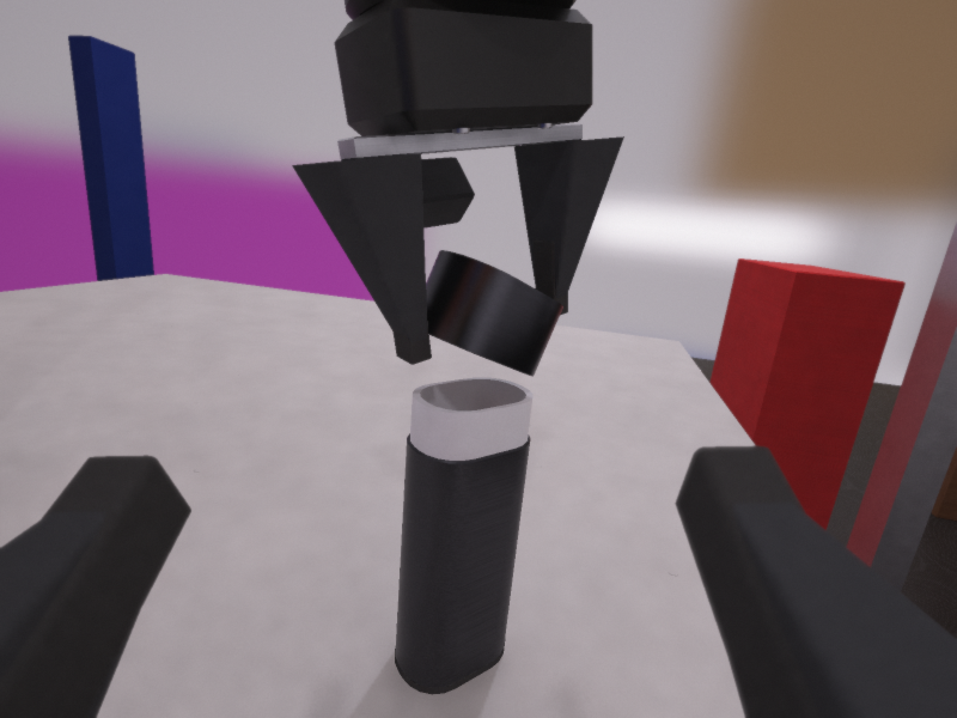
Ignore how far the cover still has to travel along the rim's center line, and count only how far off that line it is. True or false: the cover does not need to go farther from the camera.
True
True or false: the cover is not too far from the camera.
False
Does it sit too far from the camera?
Yes.
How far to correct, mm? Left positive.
-2.1 mm
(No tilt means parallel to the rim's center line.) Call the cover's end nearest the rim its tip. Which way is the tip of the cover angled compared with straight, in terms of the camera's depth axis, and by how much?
Toward the camera, 13.4°
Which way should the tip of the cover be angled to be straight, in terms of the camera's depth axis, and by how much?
Away from the camera, 13.4°
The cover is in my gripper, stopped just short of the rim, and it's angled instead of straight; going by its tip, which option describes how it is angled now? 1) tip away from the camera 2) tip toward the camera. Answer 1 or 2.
2
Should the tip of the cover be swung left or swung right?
It should be swung right.
